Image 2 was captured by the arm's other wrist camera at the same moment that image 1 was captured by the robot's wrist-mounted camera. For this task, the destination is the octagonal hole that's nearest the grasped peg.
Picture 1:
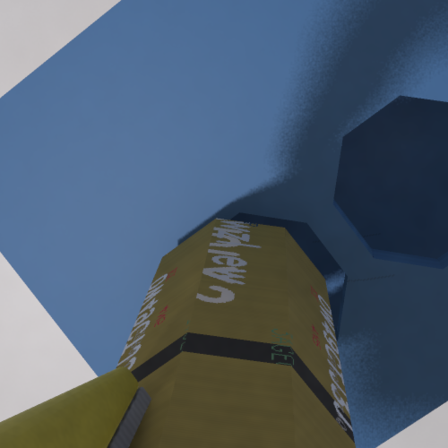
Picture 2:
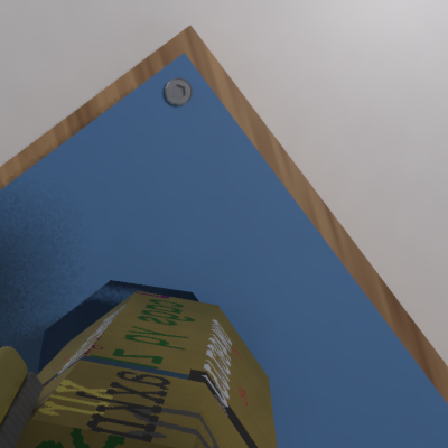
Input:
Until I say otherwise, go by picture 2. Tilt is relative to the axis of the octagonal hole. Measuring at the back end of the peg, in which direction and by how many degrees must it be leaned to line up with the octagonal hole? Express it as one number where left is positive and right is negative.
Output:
-4°
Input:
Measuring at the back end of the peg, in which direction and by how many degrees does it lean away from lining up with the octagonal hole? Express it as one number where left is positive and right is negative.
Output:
+4°
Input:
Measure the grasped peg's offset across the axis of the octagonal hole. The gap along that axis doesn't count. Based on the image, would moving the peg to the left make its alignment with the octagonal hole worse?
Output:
No
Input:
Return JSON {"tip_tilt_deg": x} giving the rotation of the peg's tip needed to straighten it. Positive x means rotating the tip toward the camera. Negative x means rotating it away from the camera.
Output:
{"tip_tilt_deg": 4}
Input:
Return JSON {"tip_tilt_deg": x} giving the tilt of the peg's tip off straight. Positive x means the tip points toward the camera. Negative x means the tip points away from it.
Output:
{"tip_tilt_deg": -4}
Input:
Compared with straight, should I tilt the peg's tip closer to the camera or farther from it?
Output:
Closer to the camera.
